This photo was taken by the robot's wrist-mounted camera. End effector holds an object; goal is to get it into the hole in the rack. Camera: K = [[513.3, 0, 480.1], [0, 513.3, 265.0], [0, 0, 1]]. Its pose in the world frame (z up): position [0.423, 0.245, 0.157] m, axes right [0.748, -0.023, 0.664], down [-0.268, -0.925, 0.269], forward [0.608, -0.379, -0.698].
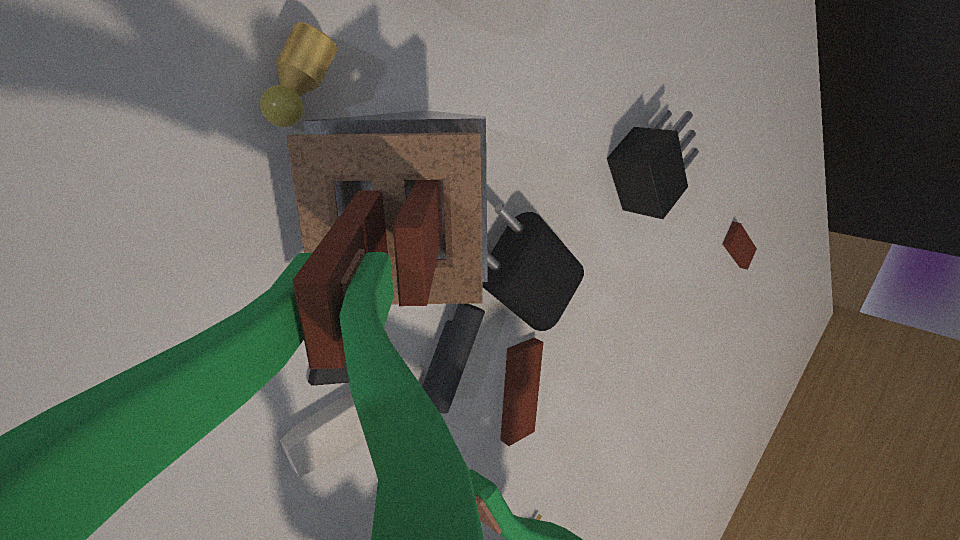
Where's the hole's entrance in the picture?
[356, 223]

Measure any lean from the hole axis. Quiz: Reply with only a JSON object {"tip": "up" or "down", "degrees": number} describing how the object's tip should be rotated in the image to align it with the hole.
{"tip": "down", "degrees": 4}

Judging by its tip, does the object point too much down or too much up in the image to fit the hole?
up

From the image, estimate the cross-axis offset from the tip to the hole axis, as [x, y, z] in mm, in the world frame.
[-4.0, -0.1, -3.6]

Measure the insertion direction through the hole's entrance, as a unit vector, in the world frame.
[0.66, -0.01, -0.75]

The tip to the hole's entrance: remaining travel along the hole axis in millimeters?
1.0 mm

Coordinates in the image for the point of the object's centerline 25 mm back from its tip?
[354, 260]

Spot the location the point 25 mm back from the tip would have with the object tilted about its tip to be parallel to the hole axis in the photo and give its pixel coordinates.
[353, 254]

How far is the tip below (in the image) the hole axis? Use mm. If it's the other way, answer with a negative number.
-0.2

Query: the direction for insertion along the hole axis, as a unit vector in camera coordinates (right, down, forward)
[0.00, -0.37, 0.93]

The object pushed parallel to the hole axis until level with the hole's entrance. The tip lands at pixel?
[374, 222]

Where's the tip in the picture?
[374, 223]

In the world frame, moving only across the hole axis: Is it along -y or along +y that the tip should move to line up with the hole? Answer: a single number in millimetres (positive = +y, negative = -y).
-0.1

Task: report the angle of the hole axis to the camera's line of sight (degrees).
22
